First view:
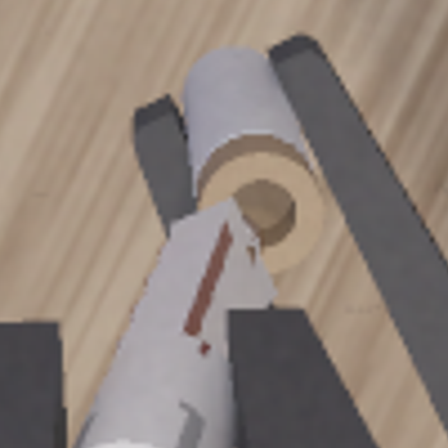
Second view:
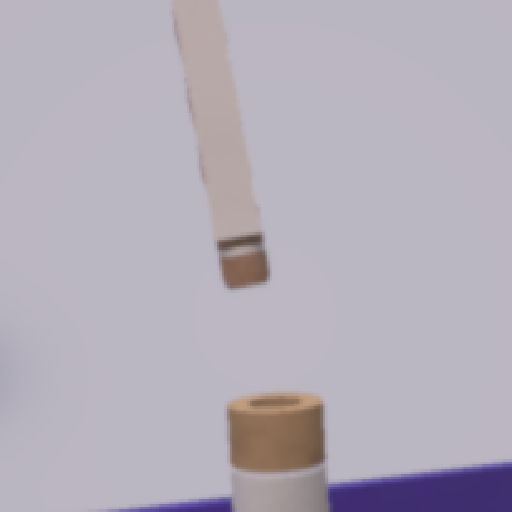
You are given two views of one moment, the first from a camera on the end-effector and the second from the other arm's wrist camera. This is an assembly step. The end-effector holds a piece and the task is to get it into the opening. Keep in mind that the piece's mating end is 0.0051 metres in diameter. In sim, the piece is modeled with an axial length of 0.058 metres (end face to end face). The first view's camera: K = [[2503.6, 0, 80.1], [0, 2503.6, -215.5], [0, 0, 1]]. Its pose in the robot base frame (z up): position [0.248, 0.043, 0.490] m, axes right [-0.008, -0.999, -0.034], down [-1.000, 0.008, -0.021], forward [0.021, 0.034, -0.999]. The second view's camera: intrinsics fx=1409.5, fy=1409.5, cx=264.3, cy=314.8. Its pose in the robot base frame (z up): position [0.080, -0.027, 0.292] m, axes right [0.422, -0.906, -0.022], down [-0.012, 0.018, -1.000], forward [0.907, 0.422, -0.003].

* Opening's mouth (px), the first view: (261, 213)
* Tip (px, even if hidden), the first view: (231, 239)
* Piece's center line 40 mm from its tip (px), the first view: (168, 412)
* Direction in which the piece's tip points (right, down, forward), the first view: [0.16, -0.09, 0.98]
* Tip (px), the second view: (248, 286)
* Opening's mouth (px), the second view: (274, 402)
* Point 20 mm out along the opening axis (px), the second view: (264, 215)
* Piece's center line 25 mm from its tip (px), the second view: (205, 55)
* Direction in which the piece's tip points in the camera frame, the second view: [0.18, 0.98, 0.05]
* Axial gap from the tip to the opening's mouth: 12.3 mm
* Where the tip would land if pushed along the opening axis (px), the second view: (254, 398)
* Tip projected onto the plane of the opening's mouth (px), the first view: (223, 195)

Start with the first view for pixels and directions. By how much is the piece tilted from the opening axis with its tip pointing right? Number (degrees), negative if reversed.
8

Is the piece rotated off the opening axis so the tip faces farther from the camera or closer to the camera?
Farther

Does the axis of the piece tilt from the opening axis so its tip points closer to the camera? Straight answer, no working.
No

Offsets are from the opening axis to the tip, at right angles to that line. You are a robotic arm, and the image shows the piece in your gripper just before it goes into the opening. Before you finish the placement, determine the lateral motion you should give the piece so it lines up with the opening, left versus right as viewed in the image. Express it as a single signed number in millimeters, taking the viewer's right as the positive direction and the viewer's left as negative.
+2.8 mm

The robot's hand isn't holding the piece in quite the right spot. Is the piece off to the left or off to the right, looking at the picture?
It's off to the left.

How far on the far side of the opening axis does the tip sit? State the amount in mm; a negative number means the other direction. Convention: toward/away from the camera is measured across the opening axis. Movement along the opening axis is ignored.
-2.2

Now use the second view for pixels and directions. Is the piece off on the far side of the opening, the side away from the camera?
Yes

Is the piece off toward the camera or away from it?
away

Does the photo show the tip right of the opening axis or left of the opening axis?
Left
